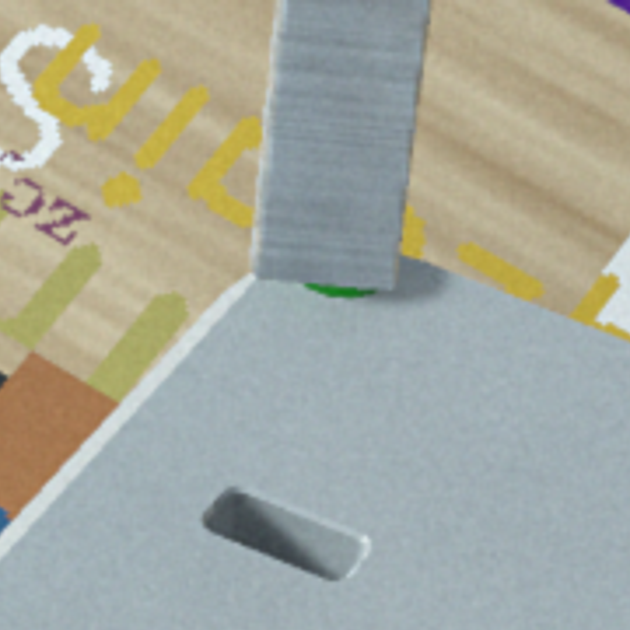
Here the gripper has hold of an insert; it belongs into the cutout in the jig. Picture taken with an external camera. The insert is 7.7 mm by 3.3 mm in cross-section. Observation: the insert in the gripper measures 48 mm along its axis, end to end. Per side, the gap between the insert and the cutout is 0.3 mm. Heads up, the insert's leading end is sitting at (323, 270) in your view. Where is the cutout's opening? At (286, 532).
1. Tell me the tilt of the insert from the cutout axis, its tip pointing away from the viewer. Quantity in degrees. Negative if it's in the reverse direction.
-4
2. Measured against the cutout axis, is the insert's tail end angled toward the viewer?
No
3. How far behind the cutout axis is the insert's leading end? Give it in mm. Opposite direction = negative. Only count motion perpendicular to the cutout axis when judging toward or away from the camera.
8
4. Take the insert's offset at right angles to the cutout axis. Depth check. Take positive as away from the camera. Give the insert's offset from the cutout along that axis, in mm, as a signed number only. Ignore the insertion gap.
+8
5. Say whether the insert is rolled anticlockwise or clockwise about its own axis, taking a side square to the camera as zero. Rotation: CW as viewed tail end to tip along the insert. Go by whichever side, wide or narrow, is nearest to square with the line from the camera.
Anticlockwise
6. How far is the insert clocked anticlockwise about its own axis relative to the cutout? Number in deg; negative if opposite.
27
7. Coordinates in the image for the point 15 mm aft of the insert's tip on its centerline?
(351, 19)
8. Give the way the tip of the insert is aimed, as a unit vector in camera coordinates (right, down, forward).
[-0.17, 0.75, 0.64]
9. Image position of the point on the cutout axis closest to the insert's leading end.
(308, 364)
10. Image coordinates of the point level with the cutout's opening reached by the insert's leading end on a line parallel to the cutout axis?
(301, 436)
